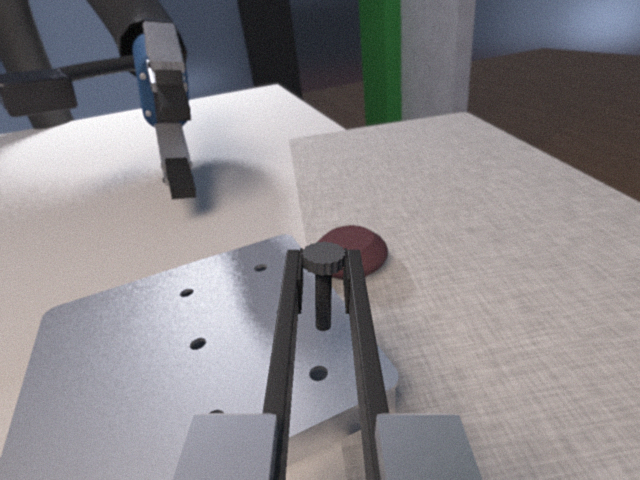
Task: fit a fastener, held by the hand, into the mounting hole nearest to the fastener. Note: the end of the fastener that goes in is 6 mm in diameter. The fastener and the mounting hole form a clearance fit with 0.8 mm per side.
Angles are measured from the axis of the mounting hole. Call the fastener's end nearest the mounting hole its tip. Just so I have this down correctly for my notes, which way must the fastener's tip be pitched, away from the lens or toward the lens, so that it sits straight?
Away
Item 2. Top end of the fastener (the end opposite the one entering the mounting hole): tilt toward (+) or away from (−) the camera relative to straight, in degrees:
-2°
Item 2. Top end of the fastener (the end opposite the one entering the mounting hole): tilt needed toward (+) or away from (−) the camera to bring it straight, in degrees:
2°
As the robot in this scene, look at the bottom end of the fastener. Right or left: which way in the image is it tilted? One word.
left
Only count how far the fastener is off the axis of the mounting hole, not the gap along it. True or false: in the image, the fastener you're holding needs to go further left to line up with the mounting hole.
True
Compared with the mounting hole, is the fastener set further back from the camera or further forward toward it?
Further back
